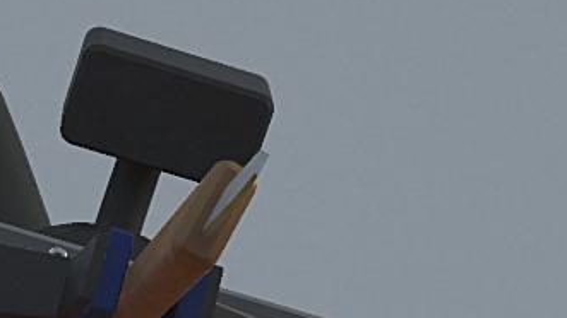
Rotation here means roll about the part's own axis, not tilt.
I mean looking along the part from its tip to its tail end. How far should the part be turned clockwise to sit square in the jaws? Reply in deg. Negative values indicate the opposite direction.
-14
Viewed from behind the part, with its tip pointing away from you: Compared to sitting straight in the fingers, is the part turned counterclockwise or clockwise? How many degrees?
counterclockwise, 14°
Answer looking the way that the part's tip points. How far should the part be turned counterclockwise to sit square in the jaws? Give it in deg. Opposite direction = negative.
-14
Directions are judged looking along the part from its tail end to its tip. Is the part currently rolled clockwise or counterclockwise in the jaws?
counterclockwise
